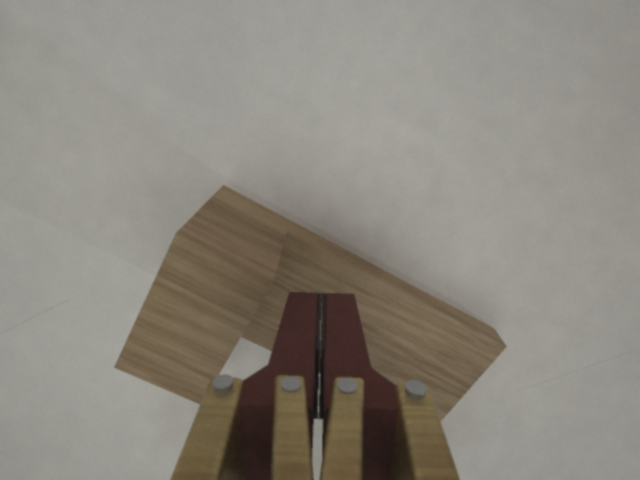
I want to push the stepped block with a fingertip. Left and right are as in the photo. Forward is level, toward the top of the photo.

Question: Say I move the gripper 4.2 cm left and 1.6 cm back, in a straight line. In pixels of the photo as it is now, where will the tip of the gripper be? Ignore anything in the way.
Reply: (204, 361)

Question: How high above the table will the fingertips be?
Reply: 4.0 cm

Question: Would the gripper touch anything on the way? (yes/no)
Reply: yes

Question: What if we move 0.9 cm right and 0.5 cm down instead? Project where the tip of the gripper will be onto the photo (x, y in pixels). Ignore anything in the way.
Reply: (346, 315)
